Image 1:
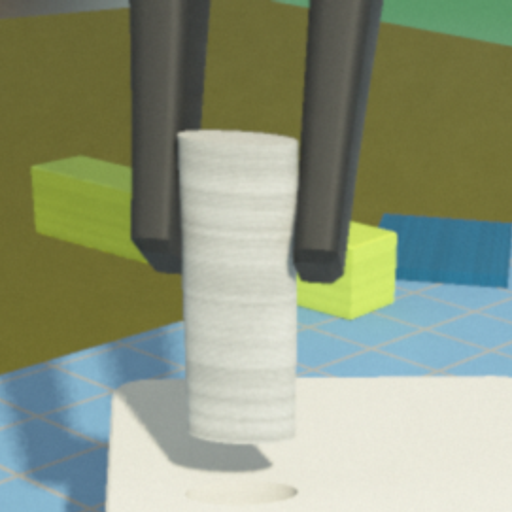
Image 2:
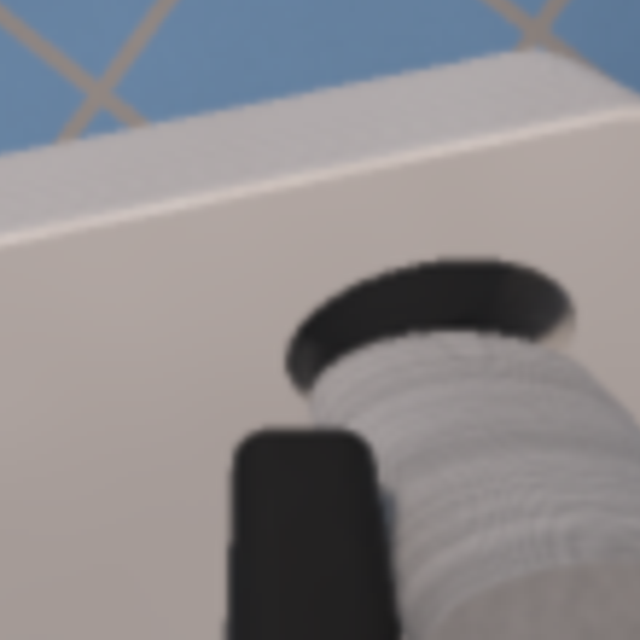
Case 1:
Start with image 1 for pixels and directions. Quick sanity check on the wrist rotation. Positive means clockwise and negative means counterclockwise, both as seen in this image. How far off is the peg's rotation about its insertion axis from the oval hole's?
11.6°
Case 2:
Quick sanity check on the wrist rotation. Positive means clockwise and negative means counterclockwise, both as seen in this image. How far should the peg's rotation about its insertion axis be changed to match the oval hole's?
-11.6°
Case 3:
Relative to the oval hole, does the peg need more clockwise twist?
No.
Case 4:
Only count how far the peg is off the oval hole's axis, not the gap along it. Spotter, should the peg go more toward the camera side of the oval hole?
Yes
